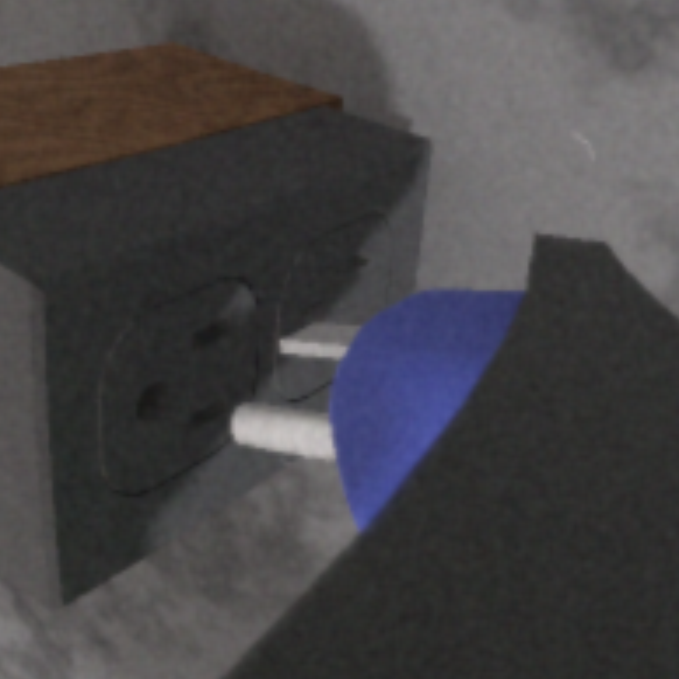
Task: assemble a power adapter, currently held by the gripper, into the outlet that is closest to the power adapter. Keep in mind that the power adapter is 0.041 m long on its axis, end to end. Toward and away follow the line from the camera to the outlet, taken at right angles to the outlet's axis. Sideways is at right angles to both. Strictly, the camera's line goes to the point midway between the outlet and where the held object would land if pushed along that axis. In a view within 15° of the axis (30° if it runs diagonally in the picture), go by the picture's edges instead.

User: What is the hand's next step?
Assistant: Tilt the power adapter's rear end 13.5° toward the bottom of the picture and 13.2° further from the camera, pivoting on its leading end. Move the power adapter 3 mm toward the bottom of the picture and 10 mm further from the camera. Then push it straight in.
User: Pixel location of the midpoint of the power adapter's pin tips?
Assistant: (278, 404)
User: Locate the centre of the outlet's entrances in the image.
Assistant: (184, 387)
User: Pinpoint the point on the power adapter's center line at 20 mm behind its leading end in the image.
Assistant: (431, 422)
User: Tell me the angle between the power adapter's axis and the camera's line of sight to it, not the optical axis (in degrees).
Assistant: 49.2°
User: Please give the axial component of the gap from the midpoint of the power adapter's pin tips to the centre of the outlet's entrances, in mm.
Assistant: 19 mm
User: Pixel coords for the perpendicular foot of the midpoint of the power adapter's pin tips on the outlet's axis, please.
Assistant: (305, 448)
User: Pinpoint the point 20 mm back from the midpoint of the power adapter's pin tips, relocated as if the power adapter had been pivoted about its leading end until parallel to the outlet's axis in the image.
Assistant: (436, 474)
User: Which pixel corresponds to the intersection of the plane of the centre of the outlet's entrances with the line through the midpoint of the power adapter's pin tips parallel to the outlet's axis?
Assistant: (153, 340)
